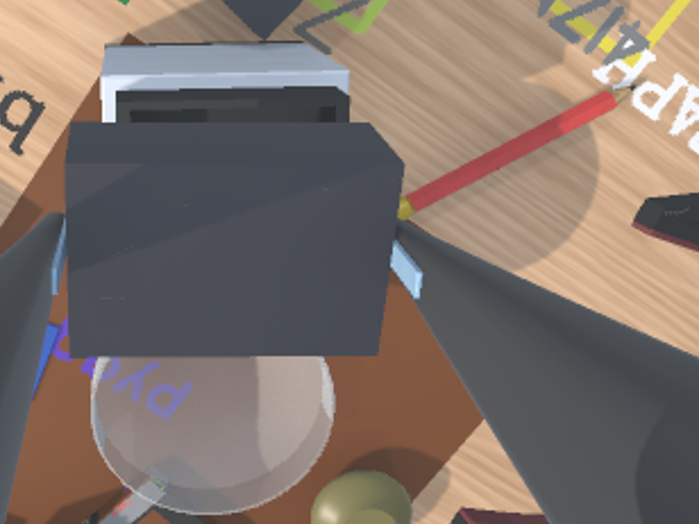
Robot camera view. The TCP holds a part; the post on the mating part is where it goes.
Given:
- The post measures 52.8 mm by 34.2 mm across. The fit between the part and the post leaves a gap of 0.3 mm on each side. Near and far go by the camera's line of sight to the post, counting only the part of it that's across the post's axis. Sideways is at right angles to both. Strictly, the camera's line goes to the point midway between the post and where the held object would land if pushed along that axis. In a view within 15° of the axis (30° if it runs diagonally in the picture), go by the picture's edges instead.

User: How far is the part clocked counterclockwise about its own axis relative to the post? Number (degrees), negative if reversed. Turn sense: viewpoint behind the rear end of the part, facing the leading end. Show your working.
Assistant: Across its leading end, its midline runs from (72, 213) to (358, 212)
Matched to the post, that would run from (73, 216) to (358, 209)
So it's rolled about 2° clockwise
Answer: -2
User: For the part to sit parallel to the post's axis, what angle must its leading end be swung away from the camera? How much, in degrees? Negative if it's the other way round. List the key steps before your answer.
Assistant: Leading end at (216, 212)
20 mm back along its center line: (228, 261)
If it were straight, that would be at (228, 249)
The difference has a component of 11.2 px away from the camera
At about 5.32 px/mm, that's 11.2 / 5.32 = 2.1 mm
Its rear end leans asin(2.1 / 20) = 6° that way, so its leading end points toward the camera
Answer: 6
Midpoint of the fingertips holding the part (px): (220, 223)
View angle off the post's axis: 17 degrees
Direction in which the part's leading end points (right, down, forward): [-0.03, -0.39, 0.92]
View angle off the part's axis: 26 degrees
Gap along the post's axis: 28.5 mm
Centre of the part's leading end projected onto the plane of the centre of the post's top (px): (203, 173)
